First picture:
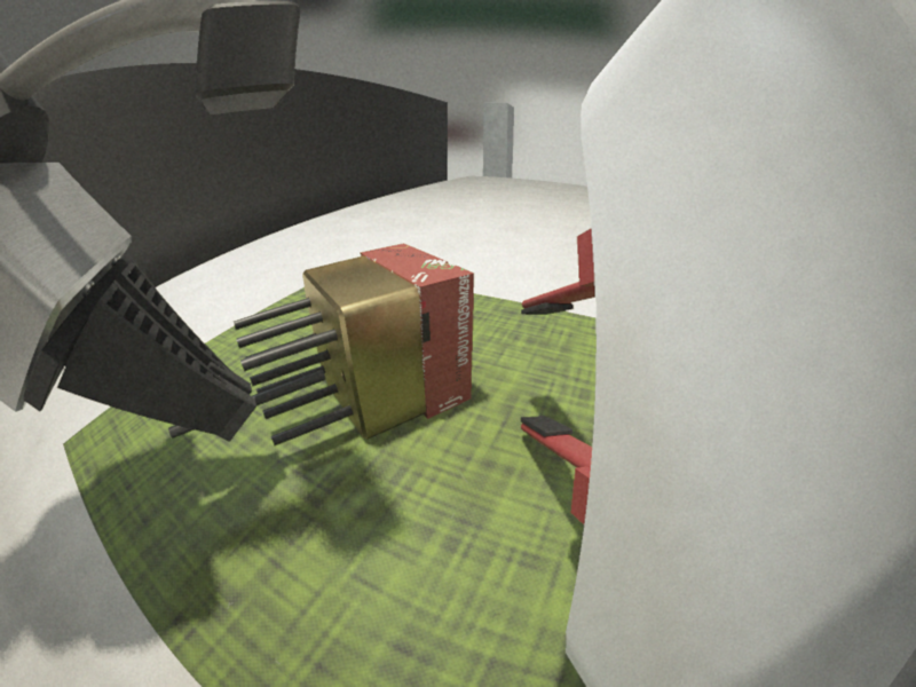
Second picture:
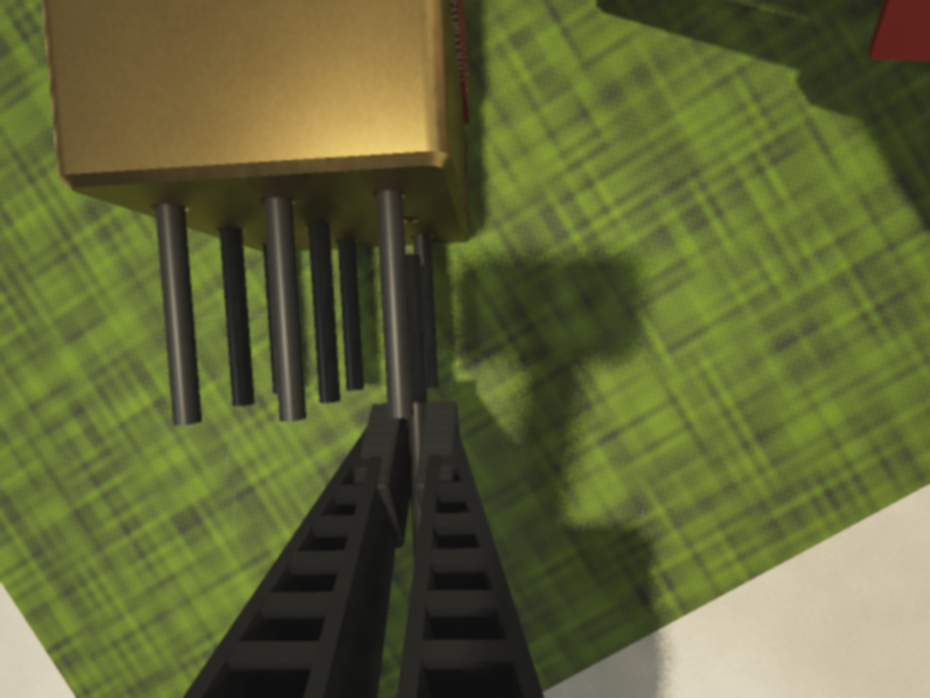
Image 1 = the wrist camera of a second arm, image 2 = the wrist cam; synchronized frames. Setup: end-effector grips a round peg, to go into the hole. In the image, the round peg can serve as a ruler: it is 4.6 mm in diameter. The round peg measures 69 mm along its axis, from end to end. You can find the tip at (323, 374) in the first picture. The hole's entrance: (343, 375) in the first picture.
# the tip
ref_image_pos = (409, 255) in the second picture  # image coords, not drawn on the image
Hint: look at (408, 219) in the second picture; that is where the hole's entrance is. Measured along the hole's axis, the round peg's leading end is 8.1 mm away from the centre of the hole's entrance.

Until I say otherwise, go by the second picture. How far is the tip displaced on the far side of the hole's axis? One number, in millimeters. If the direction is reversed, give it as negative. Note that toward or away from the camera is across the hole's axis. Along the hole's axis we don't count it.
-4

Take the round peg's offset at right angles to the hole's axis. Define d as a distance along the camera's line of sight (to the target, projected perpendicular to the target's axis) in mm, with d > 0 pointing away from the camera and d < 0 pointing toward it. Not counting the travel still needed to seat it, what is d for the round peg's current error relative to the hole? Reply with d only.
-4

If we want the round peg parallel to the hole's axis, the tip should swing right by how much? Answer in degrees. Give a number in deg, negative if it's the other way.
0
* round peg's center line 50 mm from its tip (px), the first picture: (210, 417)
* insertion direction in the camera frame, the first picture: [0.81, -0.30, 0.51]
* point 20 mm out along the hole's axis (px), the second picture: (413, 314)
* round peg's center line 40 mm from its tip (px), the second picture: (418, 446)
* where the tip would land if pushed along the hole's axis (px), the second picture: (406, 215)
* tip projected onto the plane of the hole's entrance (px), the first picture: (341, 368)

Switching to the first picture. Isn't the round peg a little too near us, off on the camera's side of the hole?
Yes

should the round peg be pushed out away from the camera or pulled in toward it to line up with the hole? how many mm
pushed out away from the camera, 2 mm
